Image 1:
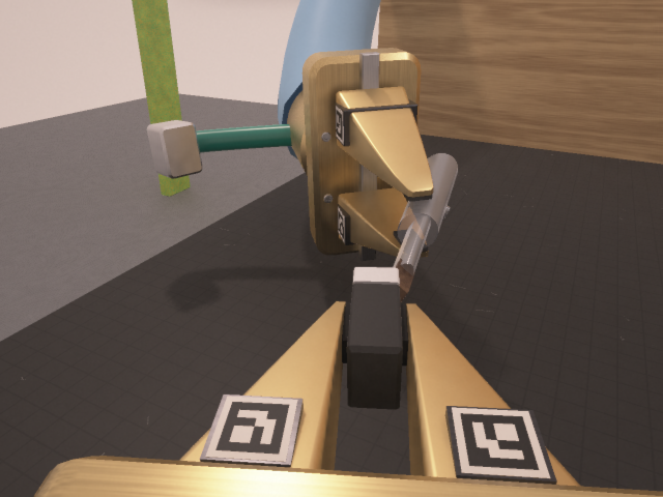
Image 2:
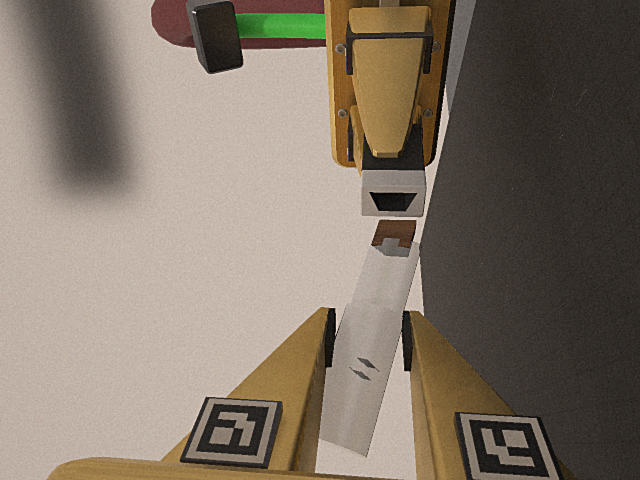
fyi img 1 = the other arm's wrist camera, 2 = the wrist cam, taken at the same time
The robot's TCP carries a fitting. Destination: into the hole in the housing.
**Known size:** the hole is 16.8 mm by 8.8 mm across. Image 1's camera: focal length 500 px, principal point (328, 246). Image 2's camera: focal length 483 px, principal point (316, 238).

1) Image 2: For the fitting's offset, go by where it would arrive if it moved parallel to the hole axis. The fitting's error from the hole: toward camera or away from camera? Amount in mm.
Away from camera, 7 mm.
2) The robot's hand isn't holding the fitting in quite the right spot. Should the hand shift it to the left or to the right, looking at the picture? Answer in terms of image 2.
It should shift it to the left.
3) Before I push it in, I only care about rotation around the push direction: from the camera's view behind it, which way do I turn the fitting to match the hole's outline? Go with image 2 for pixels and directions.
Clockwise
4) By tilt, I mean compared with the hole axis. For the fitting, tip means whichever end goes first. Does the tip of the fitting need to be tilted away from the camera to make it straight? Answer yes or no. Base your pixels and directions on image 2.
yes
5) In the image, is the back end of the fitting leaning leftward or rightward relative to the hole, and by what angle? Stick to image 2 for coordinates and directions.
Leftward, 16°
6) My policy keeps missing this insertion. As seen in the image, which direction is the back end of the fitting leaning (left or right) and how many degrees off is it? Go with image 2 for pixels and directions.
Left, 16 degrees
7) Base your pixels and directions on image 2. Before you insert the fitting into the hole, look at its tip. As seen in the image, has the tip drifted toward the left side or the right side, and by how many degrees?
The right side, 16 degrees
